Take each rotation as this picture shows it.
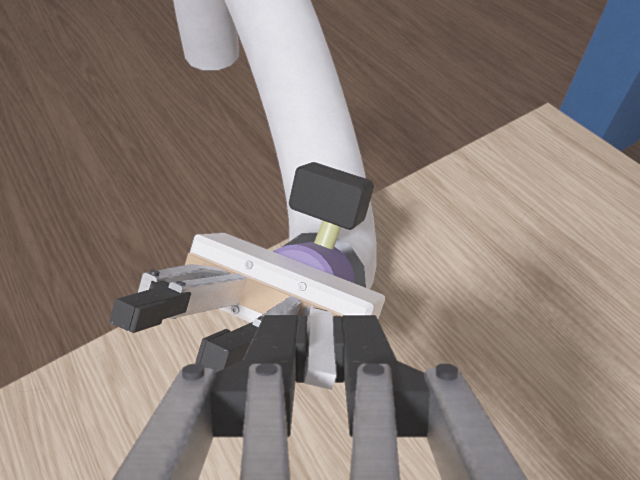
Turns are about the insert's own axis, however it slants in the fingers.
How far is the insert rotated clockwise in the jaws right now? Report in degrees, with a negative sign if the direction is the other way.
14.2
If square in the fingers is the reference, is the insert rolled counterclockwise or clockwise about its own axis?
Clockwise
